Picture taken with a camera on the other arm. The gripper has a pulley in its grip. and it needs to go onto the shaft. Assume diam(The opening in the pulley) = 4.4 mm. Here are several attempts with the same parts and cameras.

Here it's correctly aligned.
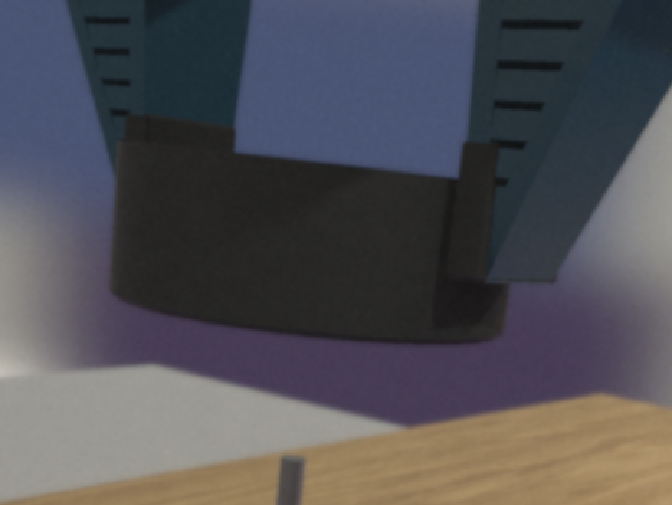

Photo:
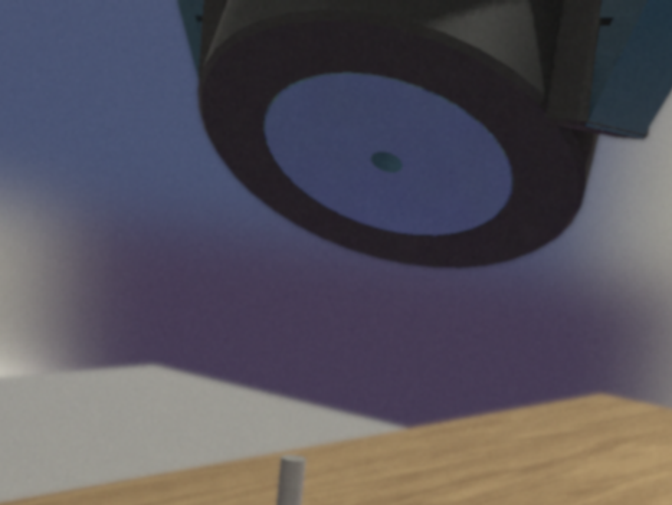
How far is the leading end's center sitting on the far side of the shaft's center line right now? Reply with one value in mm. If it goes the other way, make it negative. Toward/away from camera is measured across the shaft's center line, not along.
+2.9
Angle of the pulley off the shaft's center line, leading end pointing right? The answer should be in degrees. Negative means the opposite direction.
-10
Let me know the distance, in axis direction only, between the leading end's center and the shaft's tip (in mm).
40.3 mm

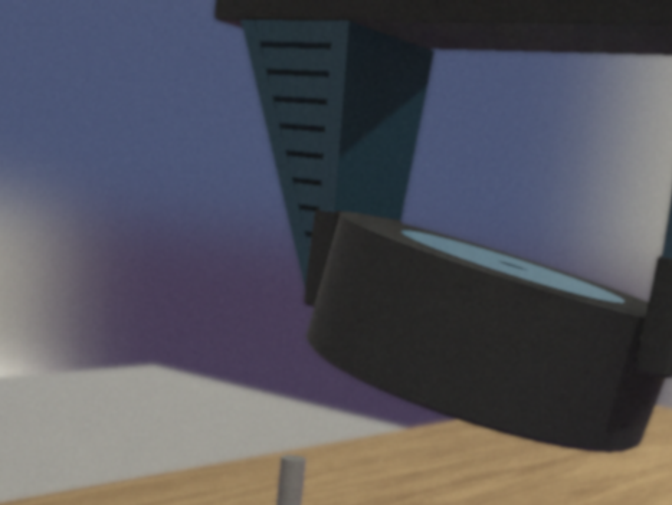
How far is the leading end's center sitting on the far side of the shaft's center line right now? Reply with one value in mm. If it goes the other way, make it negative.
+18.1
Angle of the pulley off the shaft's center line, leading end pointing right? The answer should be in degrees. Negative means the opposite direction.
-10
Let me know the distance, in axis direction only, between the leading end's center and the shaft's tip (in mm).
9.6 mm

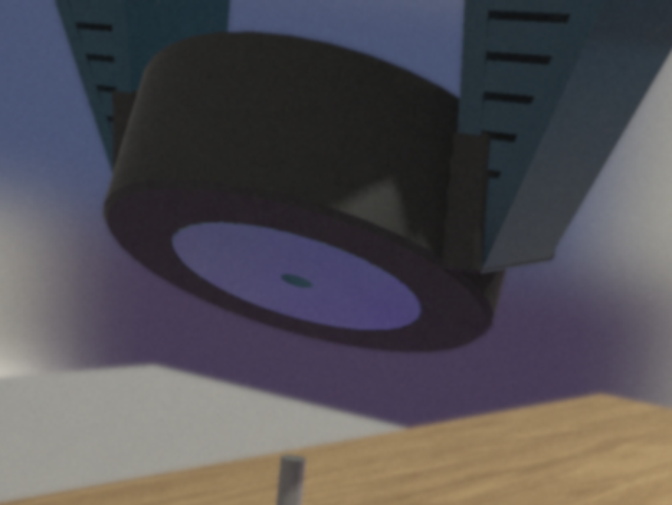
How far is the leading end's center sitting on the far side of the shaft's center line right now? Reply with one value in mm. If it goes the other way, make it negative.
-1.9
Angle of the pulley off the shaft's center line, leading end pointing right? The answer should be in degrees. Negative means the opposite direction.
-10
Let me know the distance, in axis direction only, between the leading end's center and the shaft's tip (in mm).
24.1 mm
